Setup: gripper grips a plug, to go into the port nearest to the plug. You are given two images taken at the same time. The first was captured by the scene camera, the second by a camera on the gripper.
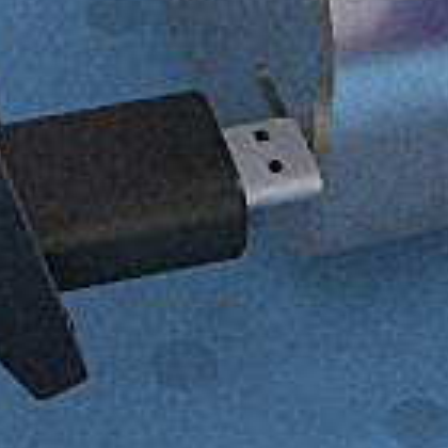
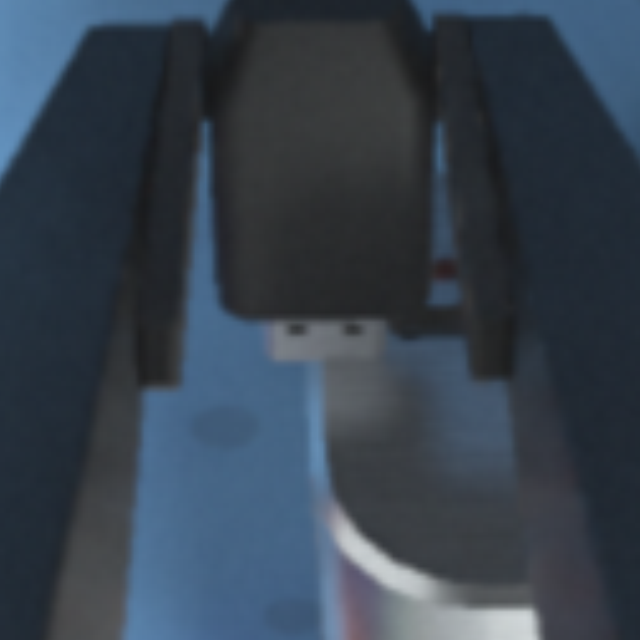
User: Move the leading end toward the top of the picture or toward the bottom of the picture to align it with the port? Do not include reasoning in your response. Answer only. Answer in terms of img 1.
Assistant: Up
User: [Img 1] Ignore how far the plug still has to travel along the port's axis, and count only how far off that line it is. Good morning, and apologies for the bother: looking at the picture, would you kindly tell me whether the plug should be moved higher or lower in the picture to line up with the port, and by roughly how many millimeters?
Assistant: Higher, by 4.5 mm
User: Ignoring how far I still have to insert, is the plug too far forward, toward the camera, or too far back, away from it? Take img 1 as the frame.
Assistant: It's too far forward.
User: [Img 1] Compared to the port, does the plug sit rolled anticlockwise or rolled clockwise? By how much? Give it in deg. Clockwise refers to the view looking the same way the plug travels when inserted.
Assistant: 0°
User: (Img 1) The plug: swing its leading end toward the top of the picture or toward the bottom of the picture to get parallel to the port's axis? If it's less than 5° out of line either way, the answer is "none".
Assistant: none
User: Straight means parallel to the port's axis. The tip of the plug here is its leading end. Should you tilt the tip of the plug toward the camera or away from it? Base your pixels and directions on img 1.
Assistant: away
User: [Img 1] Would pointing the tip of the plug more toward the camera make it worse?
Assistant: Yes
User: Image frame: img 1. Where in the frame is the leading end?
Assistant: (308, 155)
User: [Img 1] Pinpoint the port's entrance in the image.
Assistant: (274, 103)
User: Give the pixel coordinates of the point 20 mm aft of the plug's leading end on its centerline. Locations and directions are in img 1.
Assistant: (60, 201)
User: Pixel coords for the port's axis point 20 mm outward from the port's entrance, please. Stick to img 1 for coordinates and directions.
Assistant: (36, 152)
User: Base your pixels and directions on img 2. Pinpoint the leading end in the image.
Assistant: (325, 346)
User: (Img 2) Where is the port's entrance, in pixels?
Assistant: (449, 320)
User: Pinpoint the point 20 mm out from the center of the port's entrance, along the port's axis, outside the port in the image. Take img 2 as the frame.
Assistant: (444, 119)
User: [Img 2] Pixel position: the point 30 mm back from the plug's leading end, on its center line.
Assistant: (319, 29)
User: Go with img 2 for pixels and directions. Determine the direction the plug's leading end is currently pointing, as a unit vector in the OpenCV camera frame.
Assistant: [0.00, 0.79, 0.61]
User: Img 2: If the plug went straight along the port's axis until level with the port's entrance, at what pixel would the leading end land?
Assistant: (325, 349)
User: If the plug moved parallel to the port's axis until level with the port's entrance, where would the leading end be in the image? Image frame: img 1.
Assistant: (312, 154)
